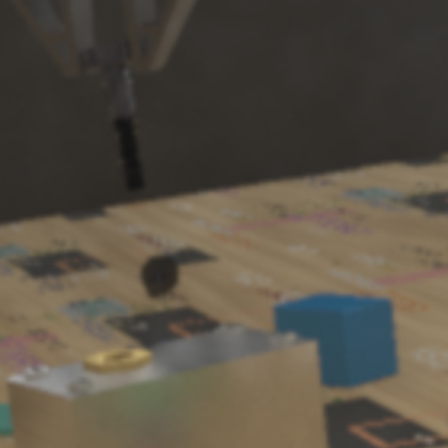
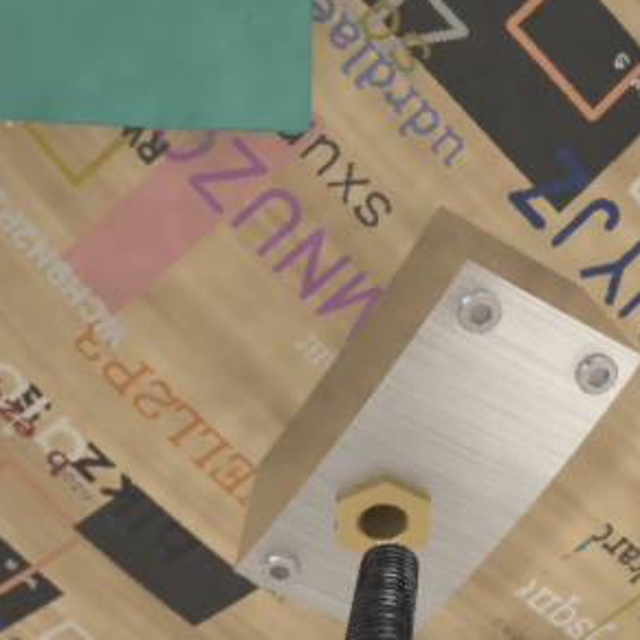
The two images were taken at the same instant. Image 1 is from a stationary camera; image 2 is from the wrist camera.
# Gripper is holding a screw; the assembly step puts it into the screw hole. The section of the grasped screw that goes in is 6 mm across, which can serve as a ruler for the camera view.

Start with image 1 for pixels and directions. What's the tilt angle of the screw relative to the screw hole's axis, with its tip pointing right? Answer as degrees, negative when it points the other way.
3.5
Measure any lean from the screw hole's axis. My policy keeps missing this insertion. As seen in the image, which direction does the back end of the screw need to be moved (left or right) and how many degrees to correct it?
Right, 3.5 degrees
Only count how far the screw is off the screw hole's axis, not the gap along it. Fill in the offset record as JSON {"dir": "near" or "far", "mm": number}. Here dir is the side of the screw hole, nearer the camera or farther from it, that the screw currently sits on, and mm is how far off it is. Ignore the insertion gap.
{"dir": "far", "mm": 18.1}
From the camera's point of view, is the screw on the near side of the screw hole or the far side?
The far side.
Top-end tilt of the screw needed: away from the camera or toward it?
The top end needs tilting 7.5° toward the camera.
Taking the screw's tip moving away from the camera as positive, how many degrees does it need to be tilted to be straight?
7.5°
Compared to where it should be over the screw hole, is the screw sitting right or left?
right
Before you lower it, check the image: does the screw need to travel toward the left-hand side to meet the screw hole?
Yes
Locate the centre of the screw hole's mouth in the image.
(116, 356)
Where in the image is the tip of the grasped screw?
(136, 192)
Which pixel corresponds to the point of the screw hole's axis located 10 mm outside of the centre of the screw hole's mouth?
(111, 314)
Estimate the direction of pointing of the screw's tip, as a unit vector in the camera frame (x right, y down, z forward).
[0.18, 0.98, 0.03]
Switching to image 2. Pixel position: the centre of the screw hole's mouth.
(383, 524)
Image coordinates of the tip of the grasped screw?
(390, 564)
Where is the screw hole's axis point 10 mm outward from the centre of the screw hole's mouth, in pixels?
(385, 563)
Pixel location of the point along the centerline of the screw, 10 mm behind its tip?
(381, 620)
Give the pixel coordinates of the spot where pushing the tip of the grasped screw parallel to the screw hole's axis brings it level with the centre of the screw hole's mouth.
(379, 411)
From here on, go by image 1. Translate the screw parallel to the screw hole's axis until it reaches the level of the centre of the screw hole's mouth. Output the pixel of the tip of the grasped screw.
(153, 336)
